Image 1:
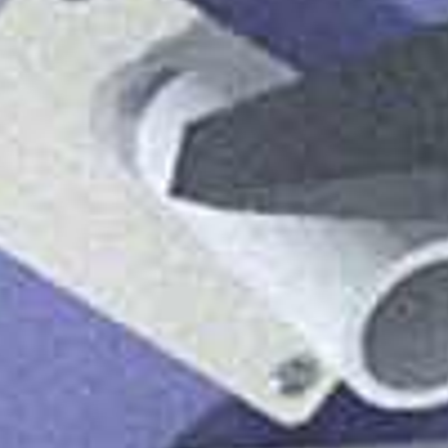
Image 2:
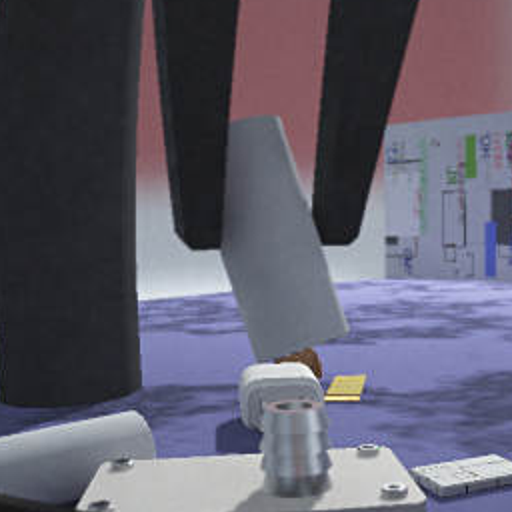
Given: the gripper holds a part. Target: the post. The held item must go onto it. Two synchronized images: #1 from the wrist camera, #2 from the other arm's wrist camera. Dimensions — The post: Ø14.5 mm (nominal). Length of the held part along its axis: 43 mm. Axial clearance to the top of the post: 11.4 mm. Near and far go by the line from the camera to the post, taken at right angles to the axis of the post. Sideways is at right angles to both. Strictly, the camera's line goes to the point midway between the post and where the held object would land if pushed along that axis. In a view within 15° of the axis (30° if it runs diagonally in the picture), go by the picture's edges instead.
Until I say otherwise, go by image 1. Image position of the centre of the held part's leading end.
(211, 131)
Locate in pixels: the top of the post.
(184, 136)
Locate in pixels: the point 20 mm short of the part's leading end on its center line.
(304, 211)
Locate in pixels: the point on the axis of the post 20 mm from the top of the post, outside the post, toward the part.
(242, 171)
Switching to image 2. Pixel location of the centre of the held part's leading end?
(303, 348)
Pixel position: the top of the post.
(293, 406)
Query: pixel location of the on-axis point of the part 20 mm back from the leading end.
(270, 247)
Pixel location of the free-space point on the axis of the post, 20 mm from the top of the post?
(290, 302)
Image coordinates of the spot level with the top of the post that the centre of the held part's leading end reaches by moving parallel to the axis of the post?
(305, 407)
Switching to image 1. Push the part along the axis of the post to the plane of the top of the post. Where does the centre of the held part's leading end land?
(180, 113)
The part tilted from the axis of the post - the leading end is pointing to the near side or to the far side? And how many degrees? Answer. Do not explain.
16° to the near side
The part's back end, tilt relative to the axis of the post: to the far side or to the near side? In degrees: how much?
16° to the far side
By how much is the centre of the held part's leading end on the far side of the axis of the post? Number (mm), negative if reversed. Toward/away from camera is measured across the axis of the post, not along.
-2.0
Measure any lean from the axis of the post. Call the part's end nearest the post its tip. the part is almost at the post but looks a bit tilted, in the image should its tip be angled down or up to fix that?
its tip should be angled down.
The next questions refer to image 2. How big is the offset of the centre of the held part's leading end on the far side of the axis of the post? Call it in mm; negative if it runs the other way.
-1.9
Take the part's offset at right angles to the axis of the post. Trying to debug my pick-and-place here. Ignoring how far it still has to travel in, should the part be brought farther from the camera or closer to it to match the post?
Farther
